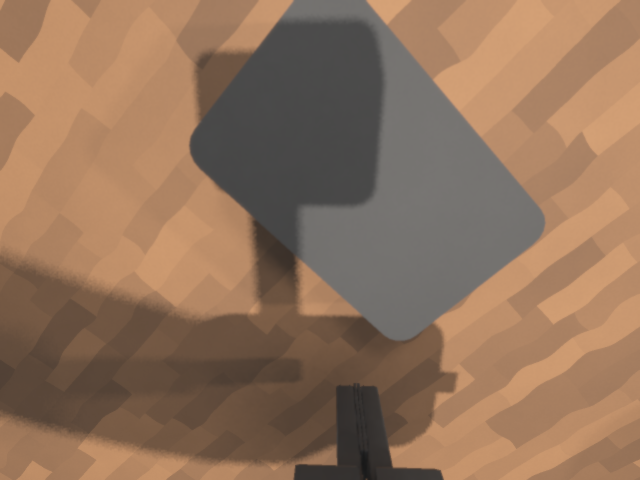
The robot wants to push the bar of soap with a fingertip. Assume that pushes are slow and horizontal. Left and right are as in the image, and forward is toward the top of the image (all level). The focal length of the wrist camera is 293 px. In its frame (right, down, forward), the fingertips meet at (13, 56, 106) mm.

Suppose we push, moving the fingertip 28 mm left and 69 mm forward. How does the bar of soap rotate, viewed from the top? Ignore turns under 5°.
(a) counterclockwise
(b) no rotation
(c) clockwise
c

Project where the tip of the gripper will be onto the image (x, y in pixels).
(270, 205)

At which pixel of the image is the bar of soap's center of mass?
(365, 183)

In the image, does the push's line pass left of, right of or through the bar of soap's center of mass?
Left of it
